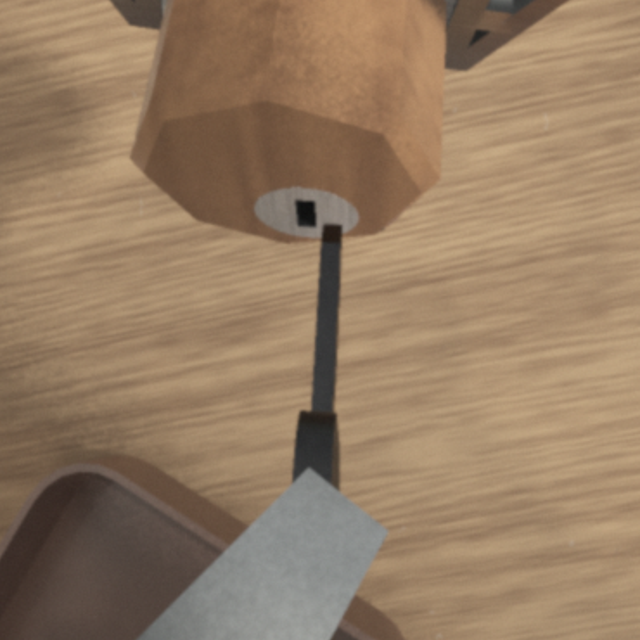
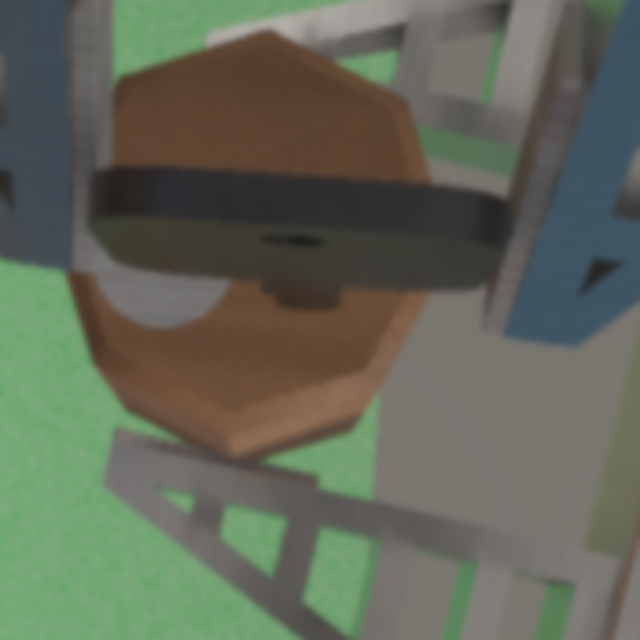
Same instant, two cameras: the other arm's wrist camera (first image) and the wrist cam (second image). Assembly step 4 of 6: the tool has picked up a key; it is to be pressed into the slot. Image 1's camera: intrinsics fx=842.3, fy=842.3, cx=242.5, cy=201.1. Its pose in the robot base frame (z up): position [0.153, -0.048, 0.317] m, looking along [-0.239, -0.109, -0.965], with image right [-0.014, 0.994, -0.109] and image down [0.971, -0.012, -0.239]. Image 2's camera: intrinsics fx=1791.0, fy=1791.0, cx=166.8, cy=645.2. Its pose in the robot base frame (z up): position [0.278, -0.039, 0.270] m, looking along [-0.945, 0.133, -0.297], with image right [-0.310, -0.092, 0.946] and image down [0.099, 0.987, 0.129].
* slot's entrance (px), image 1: (306, 213)
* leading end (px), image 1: (333, 228)
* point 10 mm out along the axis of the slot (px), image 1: (296, 292)
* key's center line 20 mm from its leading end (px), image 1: (322, 429)
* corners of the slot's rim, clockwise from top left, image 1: (294, 199), (315, 200), (317, 227), (297, 226)
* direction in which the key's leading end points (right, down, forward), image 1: [0.09, -0.89, 0.44]
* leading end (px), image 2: (301, 299)
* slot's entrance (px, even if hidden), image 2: (163, 254)
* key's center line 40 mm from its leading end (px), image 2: (295, 215)
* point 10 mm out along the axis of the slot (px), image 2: (157, 231)
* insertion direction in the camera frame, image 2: [0.05, -0.03, 1.00]
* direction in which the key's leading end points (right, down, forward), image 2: [0.08, -0.07, 0.99]
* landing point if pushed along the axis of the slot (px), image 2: (298, 313)
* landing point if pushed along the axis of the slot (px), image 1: (339, 163)
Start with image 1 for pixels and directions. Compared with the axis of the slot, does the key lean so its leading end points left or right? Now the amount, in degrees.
left, 3°
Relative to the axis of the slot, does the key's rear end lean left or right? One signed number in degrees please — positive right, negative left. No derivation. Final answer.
3
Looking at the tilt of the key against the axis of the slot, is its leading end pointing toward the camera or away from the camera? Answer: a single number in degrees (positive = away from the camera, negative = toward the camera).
-2
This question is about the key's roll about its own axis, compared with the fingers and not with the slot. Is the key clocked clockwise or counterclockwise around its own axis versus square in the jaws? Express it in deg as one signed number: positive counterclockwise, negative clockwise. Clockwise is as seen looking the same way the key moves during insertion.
4
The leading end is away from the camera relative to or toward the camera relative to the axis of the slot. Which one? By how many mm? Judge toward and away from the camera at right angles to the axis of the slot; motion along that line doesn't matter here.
toward, 12 mm
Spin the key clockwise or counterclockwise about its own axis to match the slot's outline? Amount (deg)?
clockwise, 1°
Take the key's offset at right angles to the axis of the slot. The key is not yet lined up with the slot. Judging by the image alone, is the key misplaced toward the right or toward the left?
Toward the right
